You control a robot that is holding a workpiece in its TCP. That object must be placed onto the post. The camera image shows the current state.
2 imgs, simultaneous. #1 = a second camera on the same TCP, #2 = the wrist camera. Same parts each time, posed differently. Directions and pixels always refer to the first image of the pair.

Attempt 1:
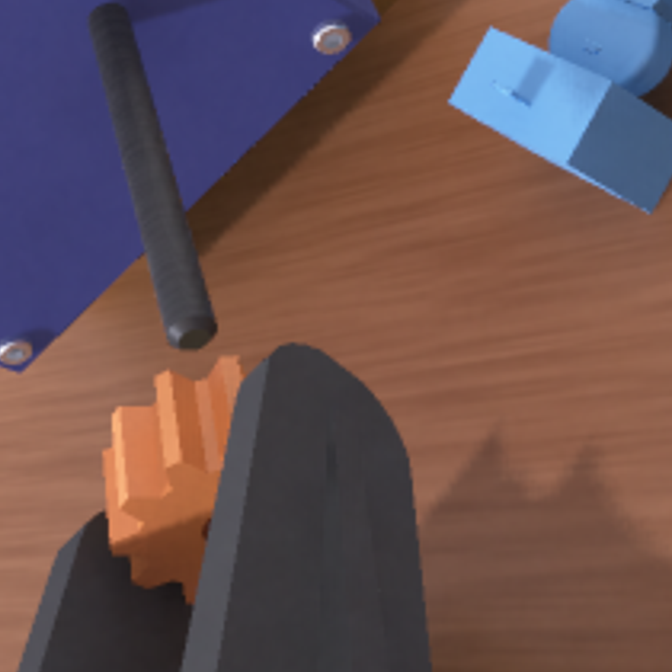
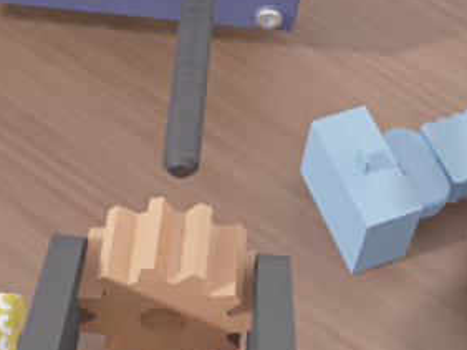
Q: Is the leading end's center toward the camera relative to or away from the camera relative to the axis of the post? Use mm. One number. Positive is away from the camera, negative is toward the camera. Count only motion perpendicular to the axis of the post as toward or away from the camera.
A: 0.0
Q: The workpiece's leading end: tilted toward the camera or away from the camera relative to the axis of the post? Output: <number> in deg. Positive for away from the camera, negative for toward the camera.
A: 5
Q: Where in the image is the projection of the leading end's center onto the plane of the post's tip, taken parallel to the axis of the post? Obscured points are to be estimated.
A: (194, 340)

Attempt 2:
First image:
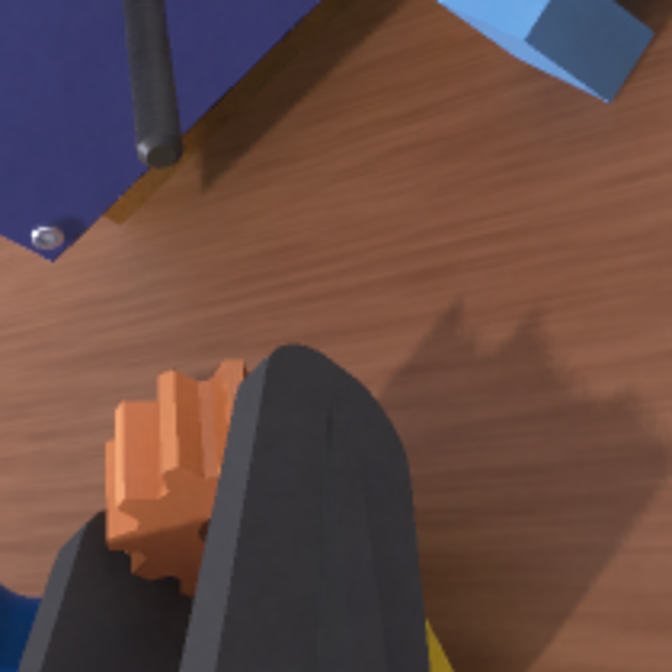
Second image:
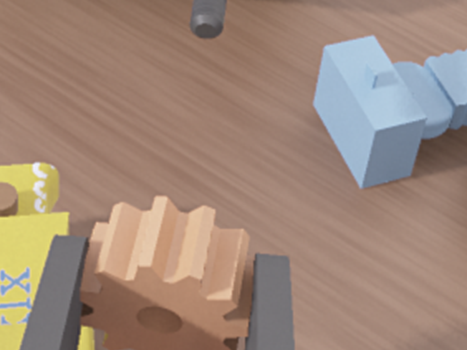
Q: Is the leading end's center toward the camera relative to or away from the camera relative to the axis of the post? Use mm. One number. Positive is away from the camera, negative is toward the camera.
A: 3.0
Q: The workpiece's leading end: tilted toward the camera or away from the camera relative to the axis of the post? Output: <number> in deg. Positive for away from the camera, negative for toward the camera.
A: -3
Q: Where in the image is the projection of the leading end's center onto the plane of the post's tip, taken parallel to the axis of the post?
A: (188, 172)

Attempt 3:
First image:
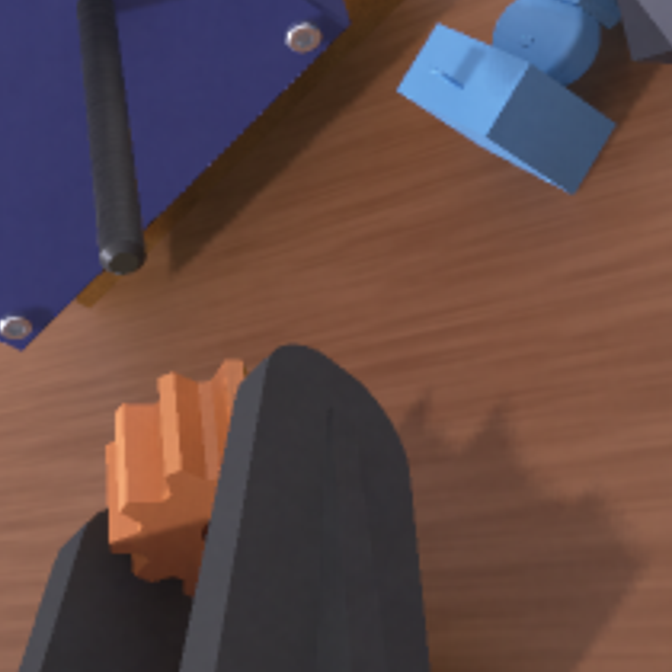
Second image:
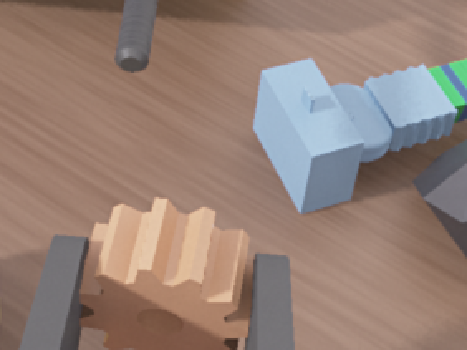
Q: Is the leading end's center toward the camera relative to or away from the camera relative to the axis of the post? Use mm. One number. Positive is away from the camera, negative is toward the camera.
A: -6.4
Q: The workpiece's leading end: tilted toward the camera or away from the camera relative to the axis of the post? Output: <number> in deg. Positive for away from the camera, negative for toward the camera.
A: -5
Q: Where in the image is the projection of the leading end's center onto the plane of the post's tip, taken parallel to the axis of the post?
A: (188, 213)

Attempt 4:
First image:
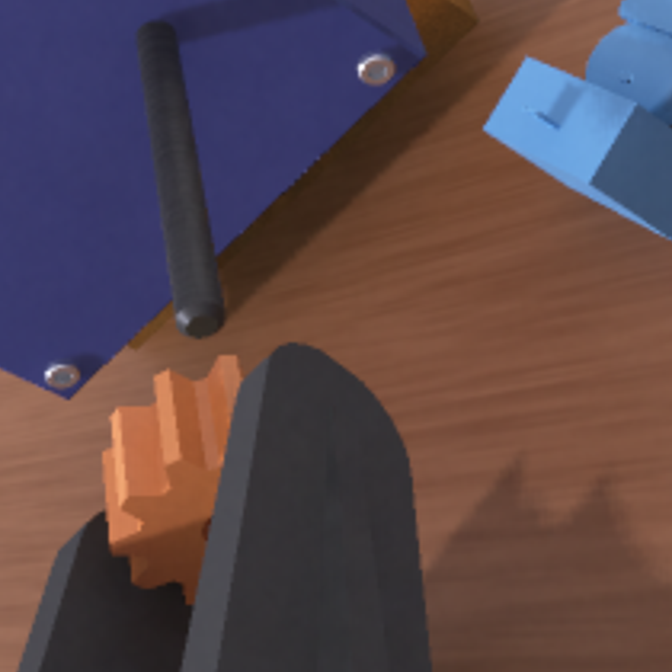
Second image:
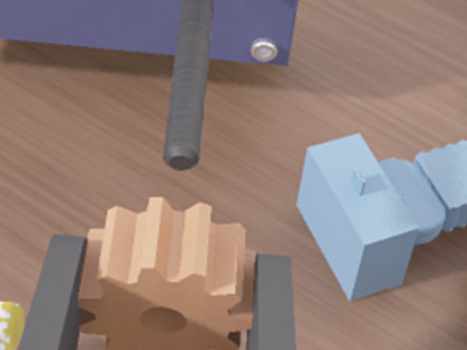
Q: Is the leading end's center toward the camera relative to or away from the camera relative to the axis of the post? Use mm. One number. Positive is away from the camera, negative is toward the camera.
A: 0.0
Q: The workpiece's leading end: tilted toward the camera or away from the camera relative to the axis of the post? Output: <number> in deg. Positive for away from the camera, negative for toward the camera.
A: 0
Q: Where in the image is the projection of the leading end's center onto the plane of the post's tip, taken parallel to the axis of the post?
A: (202, 326)
